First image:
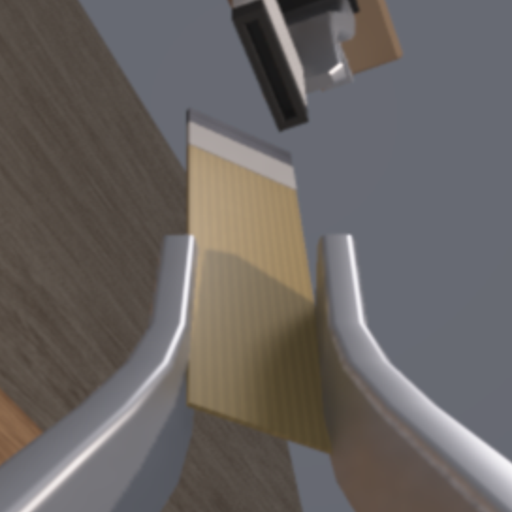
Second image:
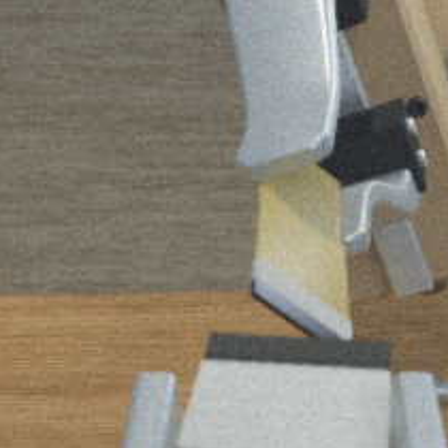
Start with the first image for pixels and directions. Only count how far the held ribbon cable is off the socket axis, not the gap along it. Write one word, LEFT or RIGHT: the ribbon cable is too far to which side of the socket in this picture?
LEFT
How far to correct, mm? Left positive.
-5 mm
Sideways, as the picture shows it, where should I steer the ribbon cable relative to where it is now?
Further right
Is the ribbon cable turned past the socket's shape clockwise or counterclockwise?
counterclockwise
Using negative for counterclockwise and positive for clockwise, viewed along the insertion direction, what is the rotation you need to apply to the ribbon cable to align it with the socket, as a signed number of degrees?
+40°
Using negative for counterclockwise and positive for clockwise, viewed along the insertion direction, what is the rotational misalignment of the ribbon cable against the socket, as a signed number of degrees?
-40°
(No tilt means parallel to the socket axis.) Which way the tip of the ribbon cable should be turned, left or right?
It should be turned to the right.
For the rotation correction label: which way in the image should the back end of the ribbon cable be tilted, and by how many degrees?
Left, 3°
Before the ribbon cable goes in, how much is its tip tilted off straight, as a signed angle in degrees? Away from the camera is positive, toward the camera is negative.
-4°
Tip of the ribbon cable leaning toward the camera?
Yes
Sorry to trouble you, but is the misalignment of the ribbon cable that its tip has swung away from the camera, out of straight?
No
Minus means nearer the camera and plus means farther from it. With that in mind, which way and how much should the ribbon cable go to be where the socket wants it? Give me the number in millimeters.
-3 mm
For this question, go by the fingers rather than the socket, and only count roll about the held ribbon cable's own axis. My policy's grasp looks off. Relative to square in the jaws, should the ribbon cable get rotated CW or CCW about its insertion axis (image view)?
CCW
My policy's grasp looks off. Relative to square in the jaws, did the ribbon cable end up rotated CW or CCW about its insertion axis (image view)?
CW
